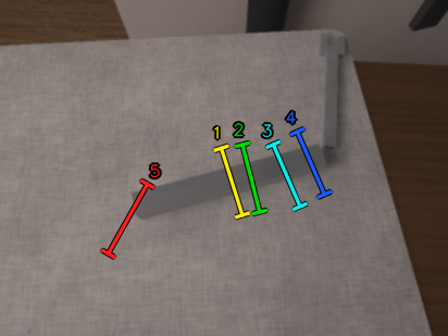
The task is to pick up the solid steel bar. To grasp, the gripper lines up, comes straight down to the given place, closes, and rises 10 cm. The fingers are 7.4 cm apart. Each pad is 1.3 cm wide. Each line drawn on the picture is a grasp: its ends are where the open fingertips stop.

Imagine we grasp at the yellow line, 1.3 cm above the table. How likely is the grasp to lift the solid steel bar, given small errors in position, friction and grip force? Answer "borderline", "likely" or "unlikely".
likely
